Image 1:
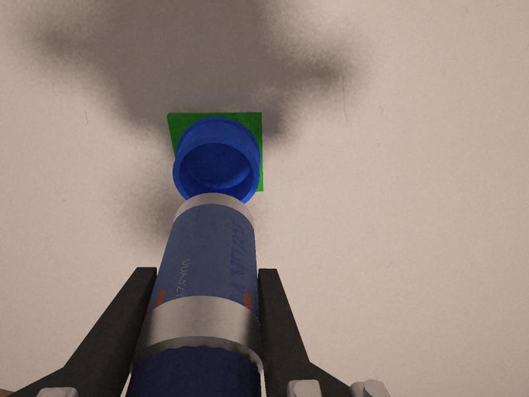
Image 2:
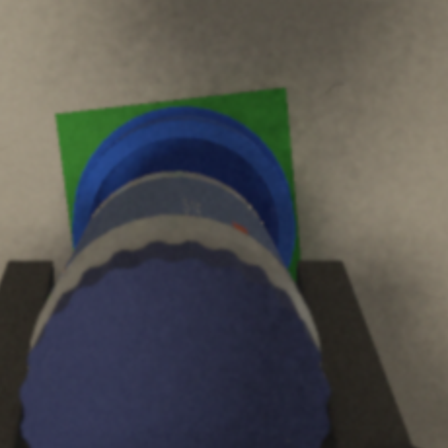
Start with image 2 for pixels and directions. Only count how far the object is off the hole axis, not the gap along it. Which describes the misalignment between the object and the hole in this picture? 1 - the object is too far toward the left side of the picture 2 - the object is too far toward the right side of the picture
1
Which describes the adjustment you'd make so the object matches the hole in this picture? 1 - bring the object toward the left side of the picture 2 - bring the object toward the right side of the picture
2
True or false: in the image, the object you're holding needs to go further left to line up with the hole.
False
